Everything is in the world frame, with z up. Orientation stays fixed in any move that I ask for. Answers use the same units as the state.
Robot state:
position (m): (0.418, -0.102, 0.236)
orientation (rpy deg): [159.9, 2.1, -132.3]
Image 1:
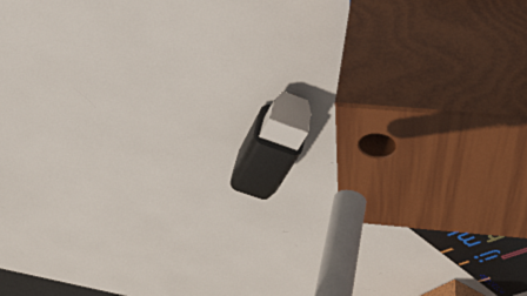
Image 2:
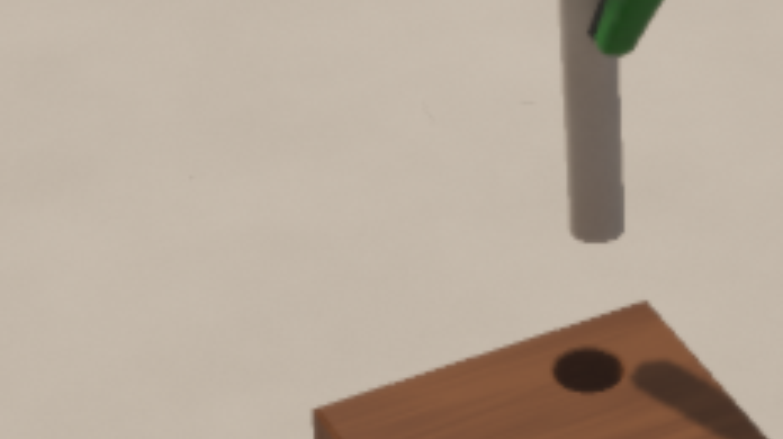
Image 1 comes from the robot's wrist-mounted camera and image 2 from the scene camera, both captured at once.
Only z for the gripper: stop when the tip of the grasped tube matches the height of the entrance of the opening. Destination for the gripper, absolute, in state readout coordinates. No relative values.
(0.418, -0.102, 0.218)
